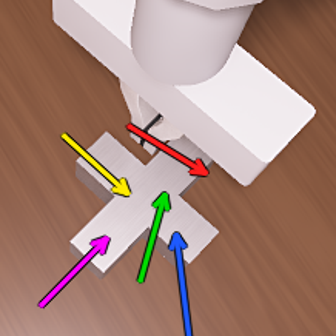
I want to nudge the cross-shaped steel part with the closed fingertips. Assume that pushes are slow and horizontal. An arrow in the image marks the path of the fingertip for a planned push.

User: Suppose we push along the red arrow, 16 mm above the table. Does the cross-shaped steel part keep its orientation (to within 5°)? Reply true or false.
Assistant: false
